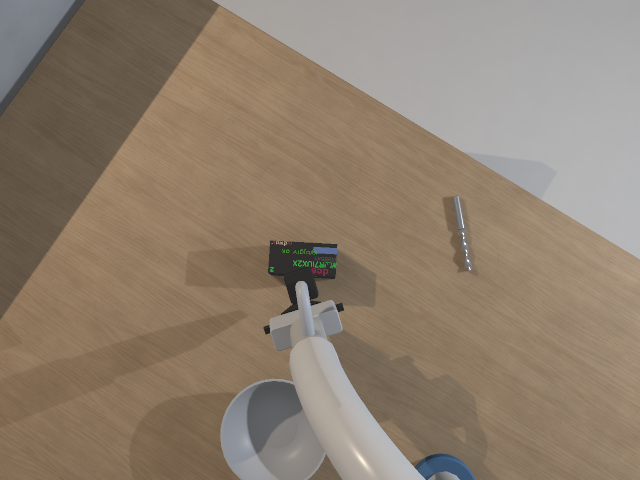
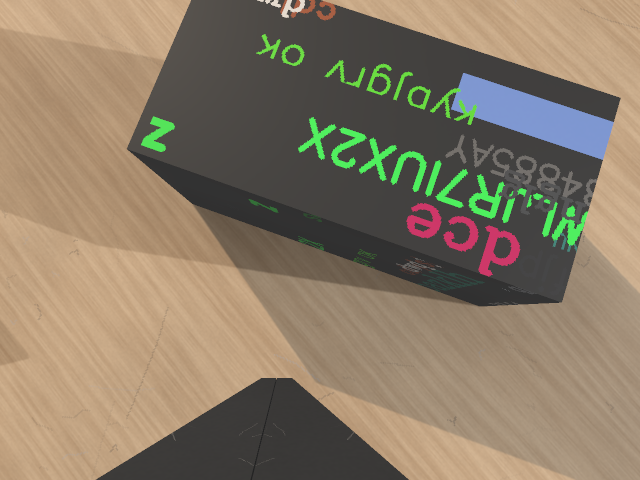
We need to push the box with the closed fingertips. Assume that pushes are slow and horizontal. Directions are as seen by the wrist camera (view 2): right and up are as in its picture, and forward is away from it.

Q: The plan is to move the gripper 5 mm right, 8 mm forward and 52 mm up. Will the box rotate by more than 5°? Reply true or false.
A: true

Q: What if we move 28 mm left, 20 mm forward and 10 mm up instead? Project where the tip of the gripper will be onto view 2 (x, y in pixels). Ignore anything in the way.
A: (175, 335)
